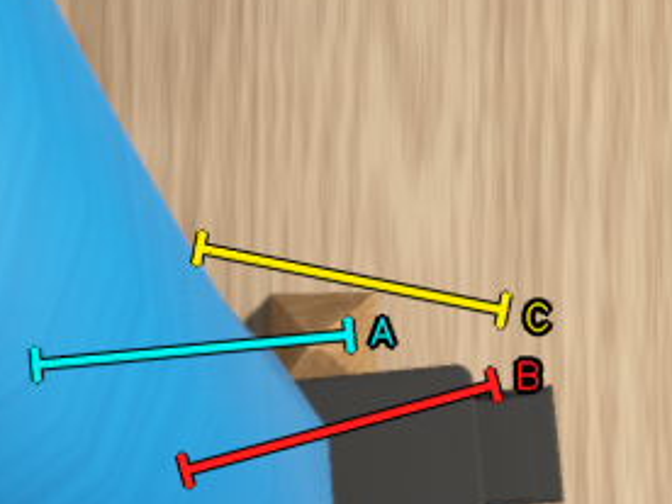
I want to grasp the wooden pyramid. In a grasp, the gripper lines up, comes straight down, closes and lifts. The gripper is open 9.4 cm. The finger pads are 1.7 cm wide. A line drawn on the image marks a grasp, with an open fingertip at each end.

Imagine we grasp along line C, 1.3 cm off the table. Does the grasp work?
No
